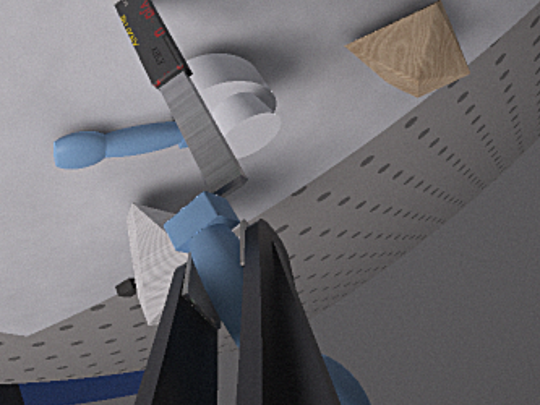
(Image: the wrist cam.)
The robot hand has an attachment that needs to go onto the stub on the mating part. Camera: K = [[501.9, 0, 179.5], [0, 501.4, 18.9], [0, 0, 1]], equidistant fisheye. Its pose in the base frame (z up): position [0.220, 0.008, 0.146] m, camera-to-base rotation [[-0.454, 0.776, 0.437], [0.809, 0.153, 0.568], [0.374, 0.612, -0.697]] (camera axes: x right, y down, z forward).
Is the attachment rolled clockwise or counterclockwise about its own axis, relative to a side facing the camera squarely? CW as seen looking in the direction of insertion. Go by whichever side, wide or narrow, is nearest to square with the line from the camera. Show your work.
Across its leading end, its midline runs from [174, 228] to [216, 194]
Square to the camera, that would run from [169, 225] to [220, 198]
So it's rolled about 24° counterclockwise
Final answer: Counterclockwise
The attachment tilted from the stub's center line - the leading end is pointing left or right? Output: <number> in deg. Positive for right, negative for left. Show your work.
Leading end at [194, 211]
20 mm back along its center line: [230, 274]
If it were straight, that would be at [227, 277]
The difference has a component of 4.3 px right
At about 4.18 px/mm, that's 4.3 / 4.18 = 1.0 mm
Its tail end leans asin(1.0 / 20) = 3° that way, so its leading end points left
Final answer: -3
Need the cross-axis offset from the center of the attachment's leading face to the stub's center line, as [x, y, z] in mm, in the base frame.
[-7.2, 8.7, 0.0]
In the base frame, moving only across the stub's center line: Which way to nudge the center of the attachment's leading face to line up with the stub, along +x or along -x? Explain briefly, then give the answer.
Move right ≈ 11.2 mm, along [-0.70, 0.72, 0.00]
Move to the far side ≈ 0.9 mm, along [0.72, 0.70, 0.00]
x: 11.2 × -0.7 + 0.9 × 0.72 = -7.2 mm
Final answer: -x
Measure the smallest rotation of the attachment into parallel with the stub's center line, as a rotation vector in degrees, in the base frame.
[-1, 5, 0]
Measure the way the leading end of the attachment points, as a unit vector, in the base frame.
[0.09, 0.01, -1.00]
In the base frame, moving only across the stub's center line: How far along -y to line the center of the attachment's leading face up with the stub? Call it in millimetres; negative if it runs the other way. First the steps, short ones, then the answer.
Move right ≈ 11.2 mm, along [-0.70, 0.72, 0.00]
Move to the far side ≈ 0.9 mm, along [0.72, 0.70, 0.00]
y: 11.2 × 0.72 + 0.9 × 0.7 = 8.7 mm
Final answer: -8.7
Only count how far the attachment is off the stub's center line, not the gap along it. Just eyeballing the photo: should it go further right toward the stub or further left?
It should go further right.
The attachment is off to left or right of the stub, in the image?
Left
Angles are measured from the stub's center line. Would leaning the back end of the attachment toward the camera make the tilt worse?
Yes
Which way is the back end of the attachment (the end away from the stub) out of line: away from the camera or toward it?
Toward it
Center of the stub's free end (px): [232, 190]
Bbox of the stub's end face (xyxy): [220, 182, 244, 198]
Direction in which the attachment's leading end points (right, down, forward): [-0.40, -0.54, 0.74]
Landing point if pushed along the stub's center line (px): [193, 208]
